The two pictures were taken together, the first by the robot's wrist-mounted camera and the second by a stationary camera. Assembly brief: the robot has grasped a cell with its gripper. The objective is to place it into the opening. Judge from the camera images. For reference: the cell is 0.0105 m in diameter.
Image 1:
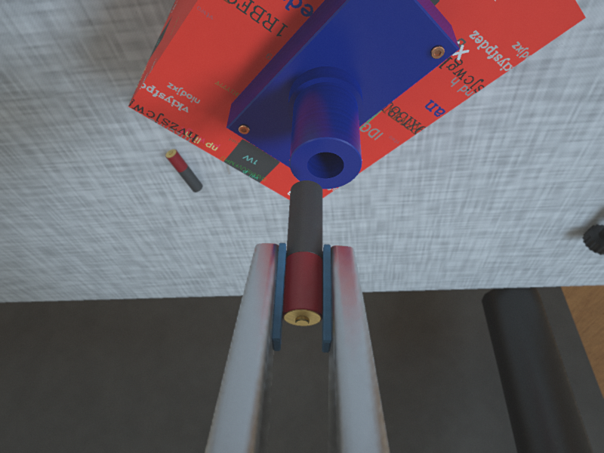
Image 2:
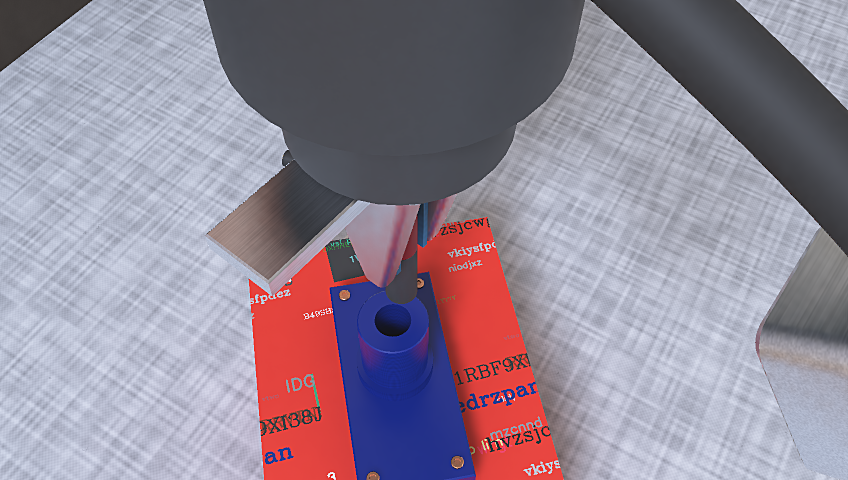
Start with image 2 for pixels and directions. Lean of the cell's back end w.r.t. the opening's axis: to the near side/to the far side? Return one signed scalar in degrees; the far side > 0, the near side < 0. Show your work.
If it were straight, the cell would be seen about 30° from end-on
It's seen about 30° from end-on
Its back end leans 30 - 30 = 0°
Final answer: 0

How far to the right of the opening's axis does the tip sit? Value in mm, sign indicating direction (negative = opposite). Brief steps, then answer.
Tip at (401, 290), opening at (392, 320)
Gap along the axis ≈ 10.4 mm
Pushed straight in, it lands at (401, 306)
Its miss has a component of 9.6 px right
Scale that way ≈ 2.96 px/mm
Offset = 9.6 / 2.96 = 3.2 mm
Final answer: 3.2

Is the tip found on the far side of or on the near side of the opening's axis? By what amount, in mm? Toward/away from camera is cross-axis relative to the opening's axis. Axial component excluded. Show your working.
Image 2: tip at (401, 290), opening at (392, 320)
Image 1: tip at (306, 190), opening at (325, 165)
Let g be the gap along the axis, d the offset away from image 2's camera, and s the offset to the right in image 2
s ≈ 3.3 mm
In image 2 it looks 9.5 mm out along the axis: 0.47 g + 0.88 d - 0.01 s = 9.5
In image 1 it looks 7.9 mm out along the axis: 0.71 g + 0.44 d - 0.55 s = 7.9
Solving: g = 10.4 mm, d = 5.3 mm
Final answer: 5.3 mm to the far side
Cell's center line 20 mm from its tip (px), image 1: (304, 241)
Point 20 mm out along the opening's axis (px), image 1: (325, 212)
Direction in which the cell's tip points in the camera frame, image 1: [0.03, -0.80, 0.60]
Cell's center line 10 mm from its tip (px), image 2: (401, 274)
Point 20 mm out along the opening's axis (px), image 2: (391, 290)
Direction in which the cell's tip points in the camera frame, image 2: [-0.01, 0.56, 0.83]
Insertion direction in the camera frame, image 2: [-0.01, 0.56, 0.83]
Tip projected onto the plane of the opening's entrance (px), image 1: (307, 167)
